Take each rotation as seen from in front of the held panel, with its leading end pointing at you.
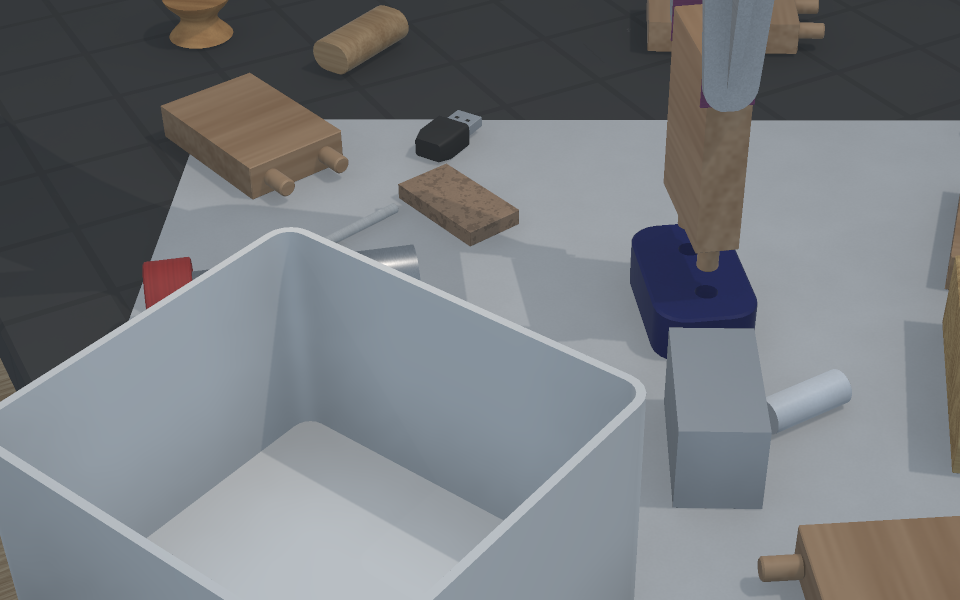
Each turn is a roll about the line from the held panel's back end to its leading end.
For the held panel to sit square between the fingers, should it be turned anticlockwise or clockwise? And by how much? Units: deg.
Anticlockwise, 3°
